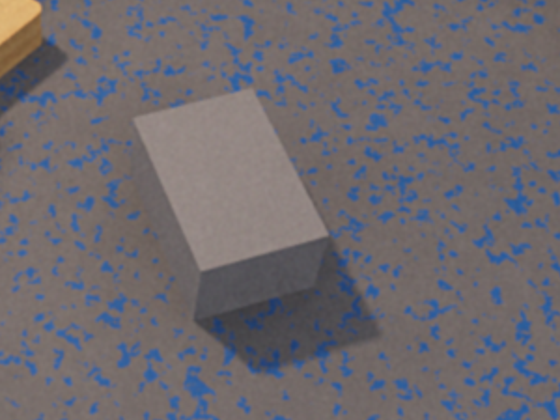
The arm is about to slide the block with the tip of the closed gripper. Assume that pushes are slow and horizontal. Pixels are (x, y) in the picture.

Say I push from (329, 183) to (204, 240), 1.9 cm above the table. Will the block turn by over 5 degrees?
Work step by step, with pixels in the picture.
In the picture, it goes mostly left.
The center of mass is at (223, 202).
The push's line passes below the center of mass.
Pushing left, below the center of mass, turns it clockwise.
Answer: Yes.
